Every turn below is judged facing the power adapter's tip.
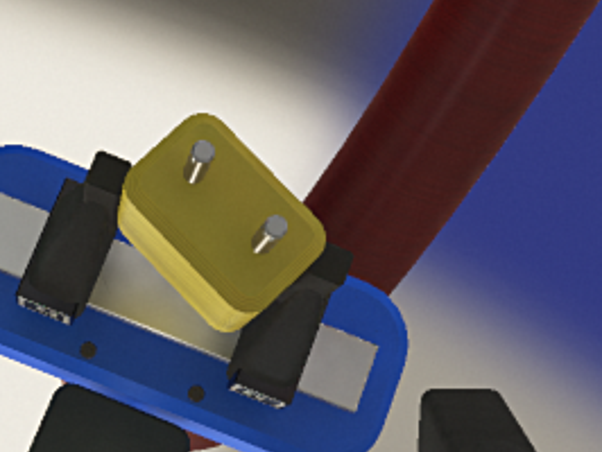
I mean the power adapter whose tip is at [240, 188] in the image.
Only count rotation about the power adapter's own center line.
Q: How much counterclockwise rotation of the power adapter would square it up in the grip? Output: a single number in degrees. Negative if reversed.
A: 25
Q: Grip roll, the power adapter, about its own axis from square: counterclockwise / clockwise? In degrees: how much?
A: 25° clockwise
